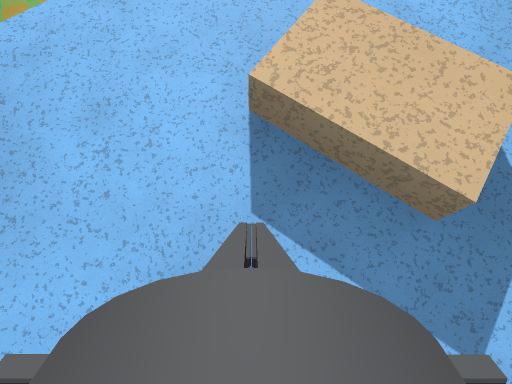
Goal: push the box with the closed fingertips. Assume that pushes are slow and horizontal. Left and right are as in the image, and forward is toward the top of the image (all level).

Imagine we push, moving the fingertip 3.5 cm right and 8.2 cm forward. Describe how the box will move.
It slides, and turns clockwise by about 30° (seen from above).
